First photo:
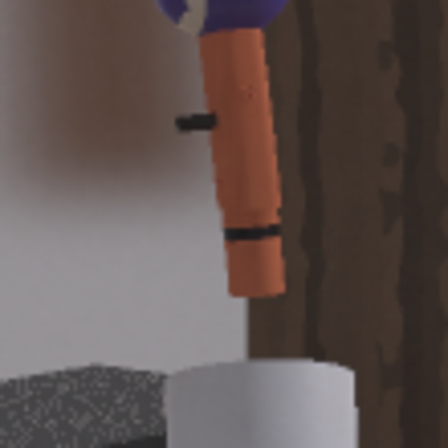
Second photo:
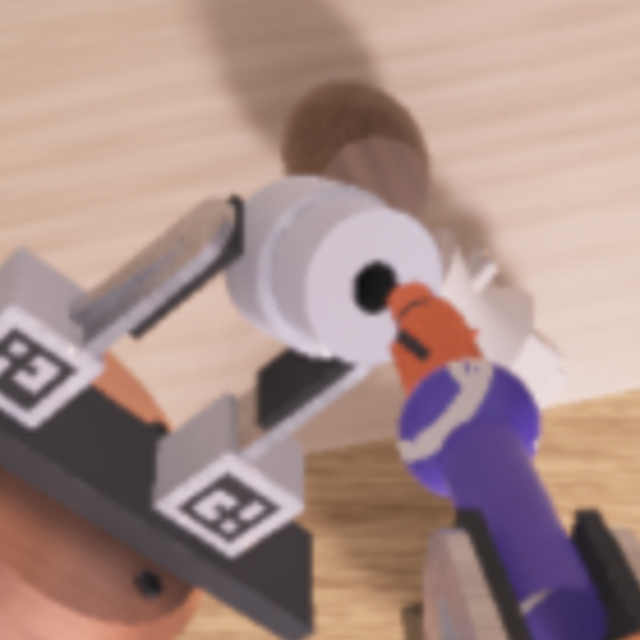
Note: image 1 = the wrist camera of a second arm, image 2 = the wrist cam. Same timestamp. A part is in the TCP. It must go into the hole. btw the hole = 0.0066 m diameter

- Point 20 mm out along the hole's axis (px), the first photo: [251, 200]
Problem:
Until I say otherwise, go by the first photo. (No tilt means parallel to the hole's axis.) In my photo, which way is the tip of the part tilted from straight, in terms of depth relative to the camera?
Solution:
Away from the camera
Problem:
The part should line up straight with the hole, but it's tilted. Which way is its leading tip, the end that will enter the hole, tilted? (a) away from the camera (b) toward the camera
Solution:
a
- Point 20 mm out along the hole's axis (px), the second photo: [457, 320]
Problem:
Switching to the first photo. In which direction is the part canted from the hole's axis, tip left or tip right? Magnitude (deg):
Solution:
Right, 2.5°
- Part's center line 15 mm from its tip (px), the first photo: [243, 155]
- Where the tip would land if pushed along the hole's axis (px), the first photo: [260, 378]
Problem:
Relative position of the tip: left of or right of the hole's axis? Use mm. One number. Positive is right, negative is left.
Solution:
+0.1
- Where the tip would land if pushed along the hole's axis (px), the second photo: [375, 288]
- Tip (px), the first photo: [257, 293]
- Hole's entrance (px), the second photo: [375, 287]
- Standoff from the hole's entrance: 9.4 mm
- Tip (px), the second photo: [412, 303]
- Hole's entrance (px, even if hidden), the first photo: [259, 379]
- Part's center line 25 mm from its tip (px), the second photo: [453, 393]
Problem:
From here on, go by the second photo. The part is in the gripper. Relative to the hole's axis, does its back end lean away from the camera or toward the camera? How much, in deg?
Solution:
Toward, 13.8°
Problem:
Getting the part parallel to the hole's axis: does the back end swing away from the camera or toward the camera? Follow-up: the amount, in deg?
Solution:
Away, 13.8°
